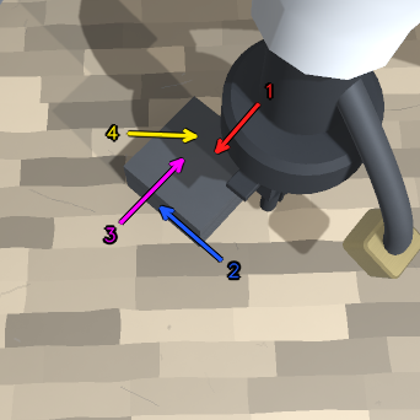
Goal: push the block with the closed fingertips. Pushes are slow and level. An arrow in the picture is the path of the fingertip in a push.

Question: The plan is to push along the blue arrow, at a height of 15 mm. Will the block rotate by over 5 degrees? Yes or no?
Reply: Yes
